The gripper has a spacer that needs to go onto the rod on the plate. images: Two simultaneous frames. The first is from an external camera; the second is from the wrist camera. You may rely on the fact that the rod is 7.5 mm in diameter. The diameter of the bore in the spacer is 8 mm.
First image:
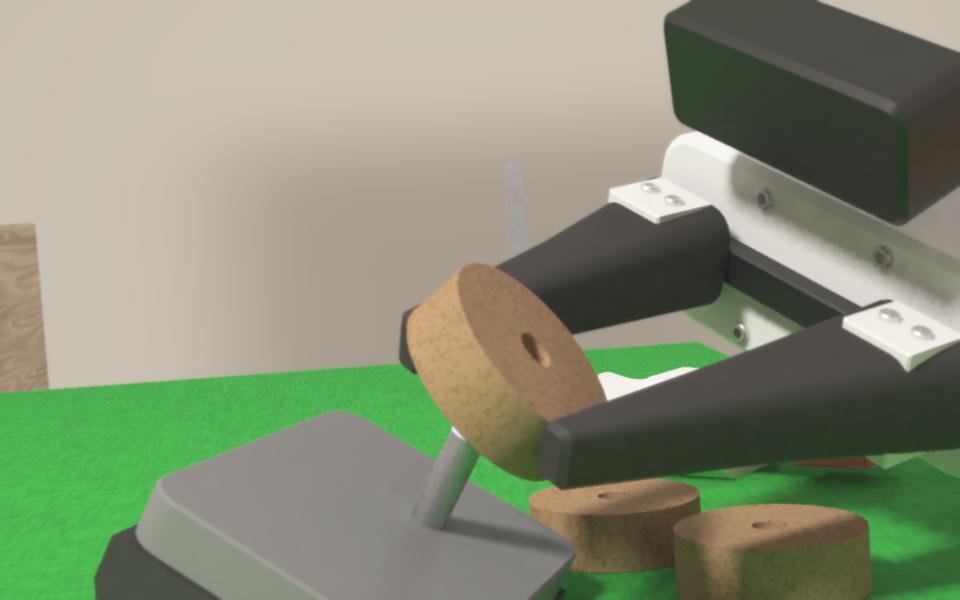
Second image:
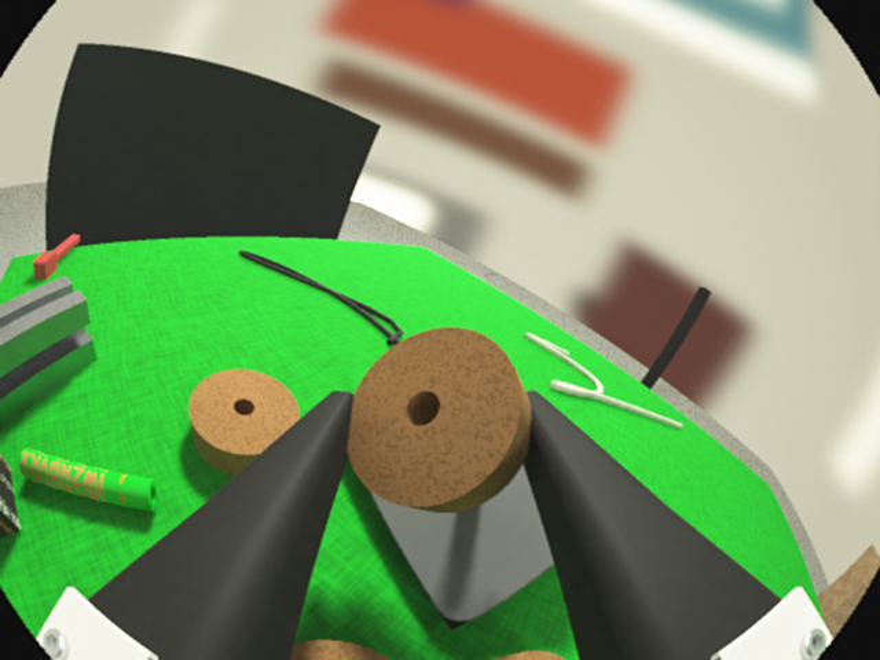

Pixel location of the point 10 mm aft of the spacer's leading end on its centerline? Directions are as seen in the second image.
(430, 414)
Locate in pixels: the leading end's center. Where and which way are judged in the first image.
(484, 392)
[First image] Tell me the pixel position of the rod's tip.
(469, 435)
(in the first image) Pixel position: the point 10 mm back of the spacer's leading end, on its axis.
(521, 361)
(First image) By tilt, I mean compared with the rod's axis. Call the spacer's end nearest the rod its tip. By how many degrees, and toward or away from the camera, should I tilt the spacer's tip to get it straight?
9 degrees, toward the camera.
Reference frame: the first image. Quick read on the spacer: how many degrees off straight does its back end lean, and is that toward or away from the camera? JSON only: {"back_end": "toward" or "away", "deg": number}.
{"back_end": "toward", "deg": 9}
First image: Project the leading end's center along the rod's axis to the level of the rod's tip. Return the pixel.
(456, 448)
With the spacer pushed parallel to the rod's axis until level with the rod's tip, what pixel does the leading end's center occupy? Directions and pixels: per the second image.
(449, 451)
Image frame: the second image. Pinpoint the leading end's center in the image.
(448, 429)
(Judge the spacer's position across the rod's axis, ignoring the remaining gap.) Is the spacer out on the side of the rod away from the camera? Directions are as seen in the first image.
No
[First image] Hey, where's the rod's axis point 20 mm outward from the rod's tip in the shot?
(511, 348)
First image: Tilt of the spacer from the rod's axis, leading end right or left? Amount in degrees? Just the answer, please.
Left, 22°
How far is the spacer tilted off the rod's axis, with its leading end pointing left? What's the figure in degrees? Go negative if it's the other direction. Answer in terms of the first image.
22
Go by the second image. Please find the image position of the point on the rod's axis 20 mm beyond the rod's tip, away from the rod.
(479, 444)
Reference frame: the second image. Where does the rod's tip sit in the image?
(474, 478)
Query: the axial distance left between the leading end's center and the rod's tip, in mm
12.6 mm
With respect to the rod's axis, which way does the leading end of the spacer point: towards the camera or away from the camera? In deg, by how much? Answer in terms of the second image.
Away, 11°
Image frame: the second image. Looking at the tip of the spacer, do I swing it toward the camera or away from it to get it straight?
Toward
